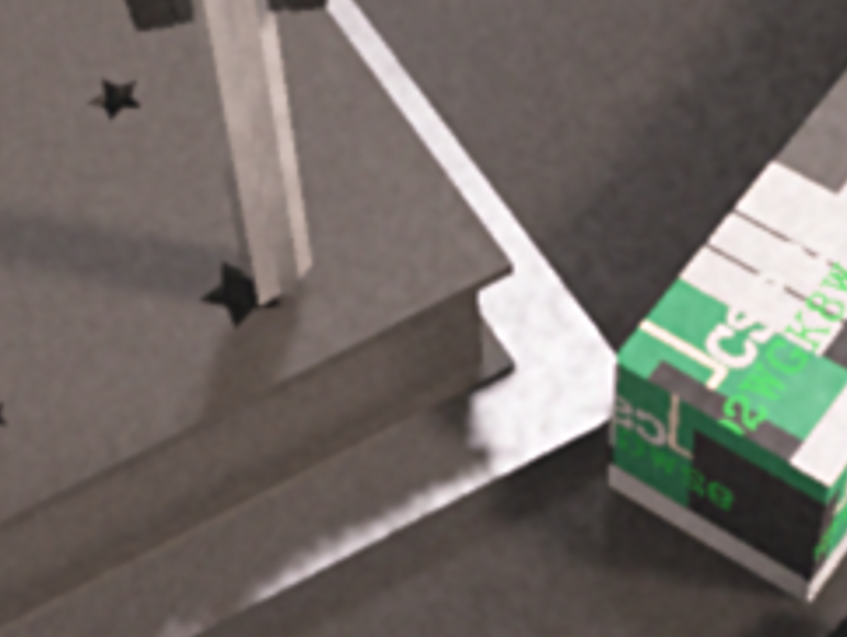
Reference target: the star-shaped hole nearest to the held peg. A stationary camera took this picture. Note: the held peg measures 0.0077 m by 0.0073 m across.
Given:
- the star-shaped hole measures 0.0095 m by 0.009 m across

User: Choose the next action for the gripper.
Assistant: Turn the held peg 22.3° counterclockwise, as seen from its tail end. Move the held peg 4.2 mm left. Then push it straight in.
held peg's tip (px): [278, 277]
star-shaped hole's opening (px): [242, 291]
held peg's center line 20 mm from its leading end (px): [259, 165]
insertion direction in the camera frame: [0.03, 0.52, 0.85]
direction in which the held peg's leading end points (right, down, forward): [0.04, 0.55, 0.84]
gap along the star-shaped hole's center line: 2.1 mm
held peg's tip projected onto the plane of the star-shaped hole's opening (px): [280, 288]
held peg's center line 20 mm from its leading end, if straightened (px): [260, 169]
